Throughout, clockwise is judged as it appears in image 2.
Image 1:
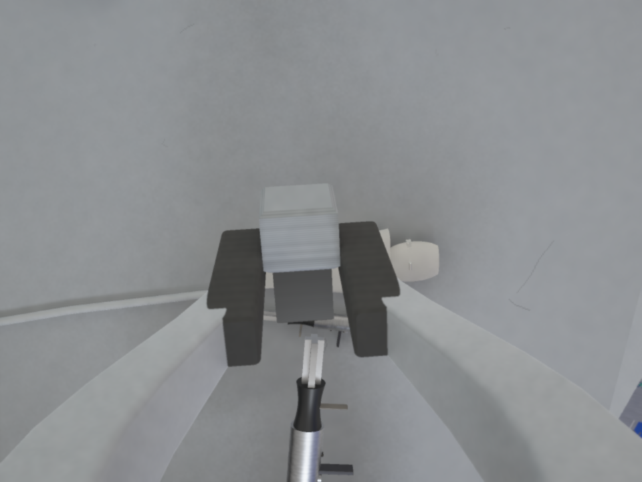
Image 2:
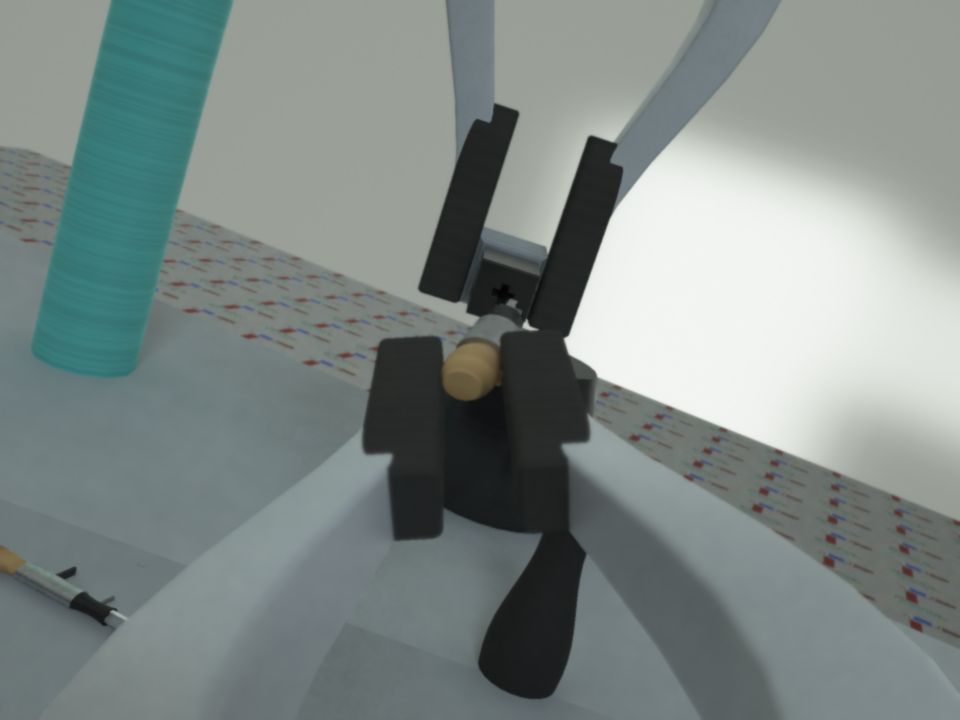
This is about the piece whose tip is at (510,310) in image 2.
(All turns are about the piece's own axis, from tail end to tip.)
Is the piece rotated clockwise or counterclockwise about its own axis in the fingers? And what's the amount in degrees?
clockwise, 20°
